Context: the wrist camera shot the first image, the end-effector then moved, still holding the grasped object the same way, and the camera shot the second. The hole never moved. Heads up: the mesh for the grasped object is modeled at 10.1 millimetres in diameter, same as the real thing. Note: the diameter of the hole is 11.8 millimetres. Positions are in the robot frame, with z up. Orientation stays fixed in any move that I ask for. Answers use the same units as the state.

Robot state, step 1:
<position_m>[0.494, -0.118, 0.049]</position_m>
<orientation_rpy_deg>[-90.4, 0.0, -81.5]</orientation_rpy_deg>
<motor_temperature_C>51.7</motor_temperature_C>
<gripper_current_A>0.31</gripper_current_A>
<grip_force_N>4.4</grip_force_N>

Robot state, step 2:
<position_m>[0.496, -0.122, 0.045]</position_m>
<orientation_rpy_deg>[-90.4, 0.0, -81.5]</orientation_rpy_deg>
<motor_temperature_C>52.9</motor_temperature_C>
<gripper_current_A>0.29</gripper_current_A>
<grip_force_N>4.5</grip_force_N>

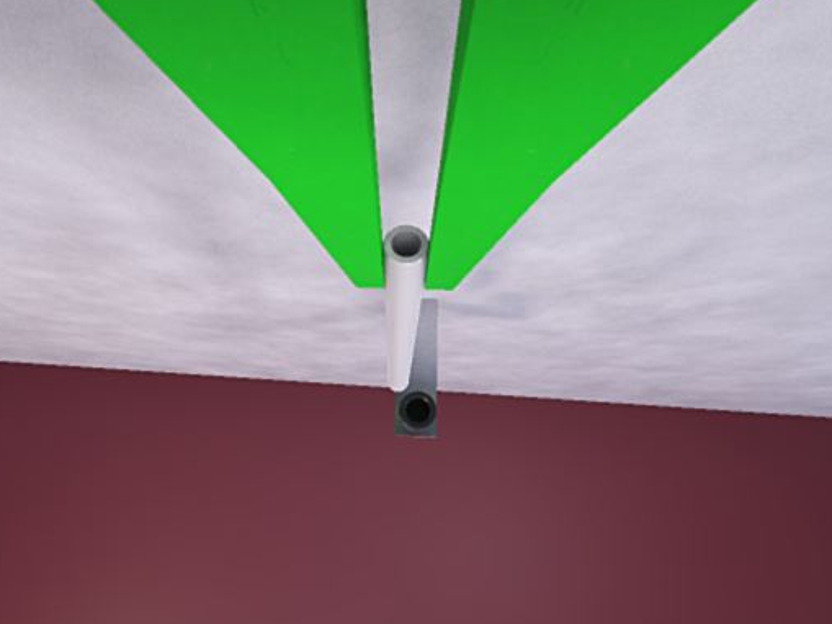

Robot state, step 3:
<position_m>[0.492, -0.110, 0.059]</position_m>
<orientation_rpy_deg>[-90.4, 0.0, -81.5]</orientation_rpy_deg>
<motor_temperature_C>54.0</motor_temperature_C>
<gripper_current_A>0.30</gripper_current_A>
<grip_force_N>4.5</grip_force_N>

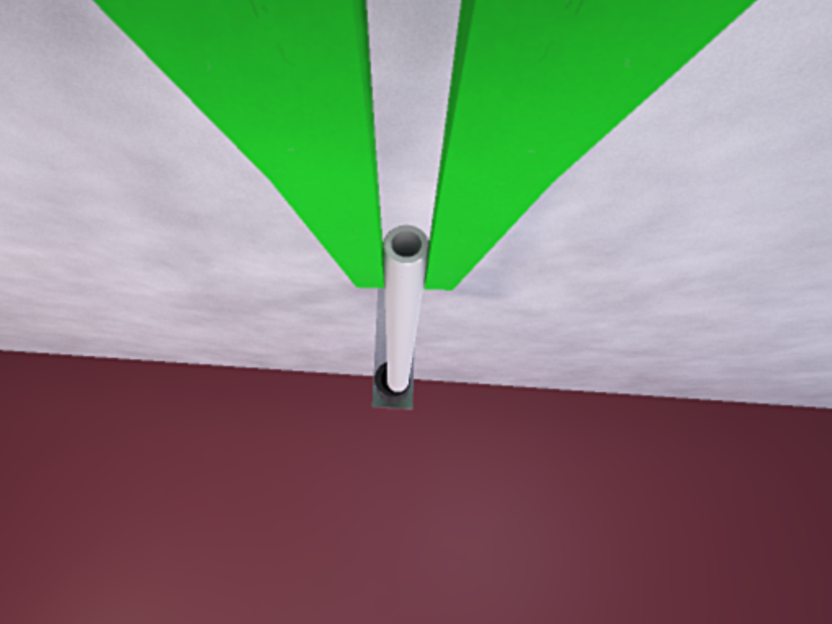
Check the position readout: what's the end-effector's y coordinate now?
-0.110

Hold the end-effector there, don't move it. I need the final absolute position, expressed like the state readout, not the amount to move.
[0.492, -0.110, 0.059]
